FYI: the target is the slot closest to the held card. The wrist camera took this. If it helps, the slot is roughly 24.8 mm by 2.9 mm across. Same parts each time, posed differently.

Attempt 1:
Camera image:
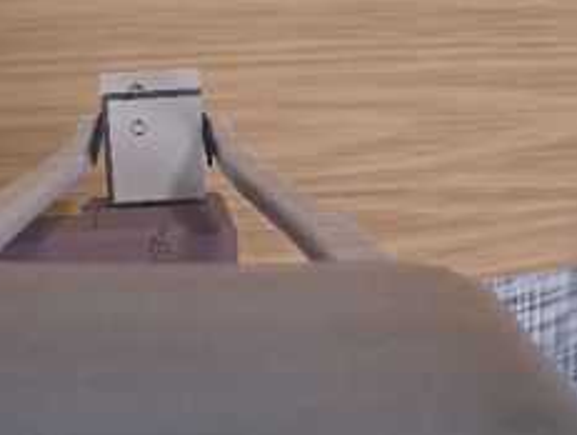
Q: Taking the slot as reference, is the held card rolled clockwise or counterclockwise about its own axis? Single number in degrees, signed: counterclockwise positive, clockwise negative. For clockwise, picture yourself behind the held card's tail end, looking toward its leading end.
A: 0.0

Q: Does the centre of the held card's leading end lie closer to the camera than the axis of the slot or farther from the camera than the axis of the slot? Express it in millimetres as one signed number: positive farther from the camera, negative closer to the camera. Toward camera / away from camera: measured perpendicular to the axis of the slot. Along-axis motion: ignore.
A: 0

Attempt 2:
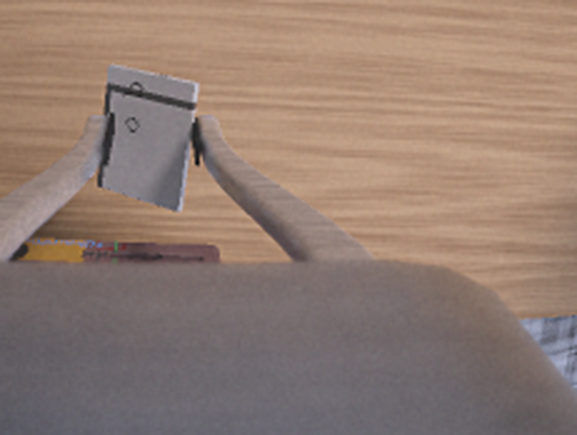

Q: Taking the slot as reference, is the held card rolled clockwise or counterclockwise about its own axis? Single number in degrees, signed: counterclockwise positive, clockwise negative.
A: -29.8

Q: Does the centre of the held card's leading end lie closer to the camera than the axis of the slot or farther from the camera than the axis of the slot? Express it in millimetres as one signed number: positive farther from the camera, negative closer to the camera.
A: -2

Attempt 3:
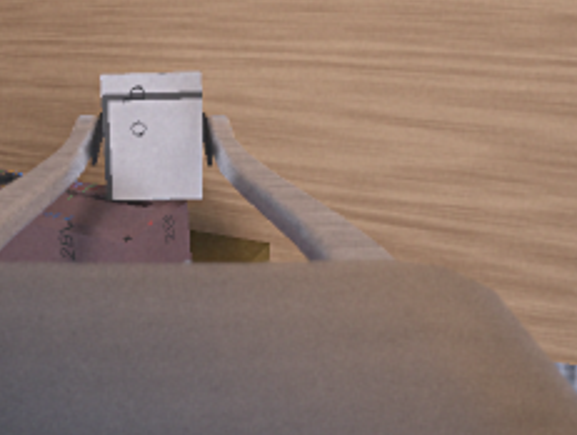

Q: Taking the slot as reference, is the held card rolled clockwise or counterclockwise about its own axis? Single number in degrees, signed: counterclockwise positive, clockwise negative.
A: 31.9

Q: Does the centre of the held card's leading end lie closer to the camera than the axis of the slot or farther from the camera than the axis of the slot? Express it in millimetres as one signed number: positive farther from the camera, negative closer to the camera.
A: -7

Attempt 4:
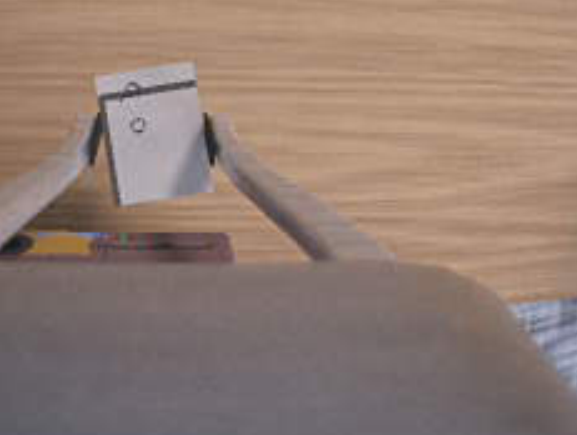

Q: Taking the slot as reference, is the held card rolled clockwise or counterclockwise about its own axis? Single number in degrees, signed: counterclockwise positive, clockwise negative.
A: 0.0

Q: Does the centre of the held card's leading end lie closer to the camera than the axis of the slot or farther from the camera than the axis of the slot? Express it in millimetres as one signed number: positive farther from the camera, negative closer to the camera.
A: -2

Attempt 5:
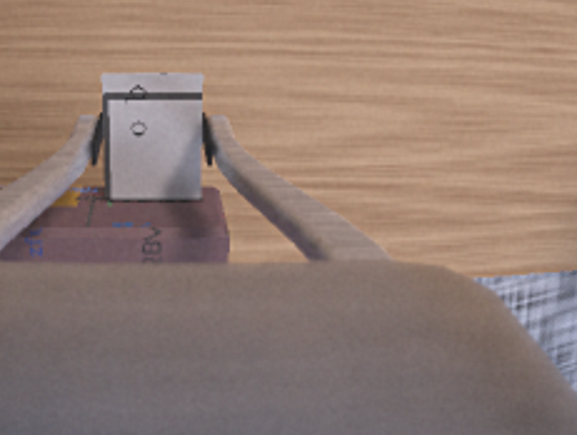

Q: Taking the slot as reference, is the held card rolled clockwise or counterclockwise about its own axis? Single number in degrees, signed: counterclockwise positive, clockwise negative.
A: 0.0

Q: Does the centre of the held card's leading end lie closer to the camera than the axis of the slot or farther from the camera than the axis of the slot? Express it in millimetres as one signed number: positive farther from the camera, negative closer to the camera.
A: 0
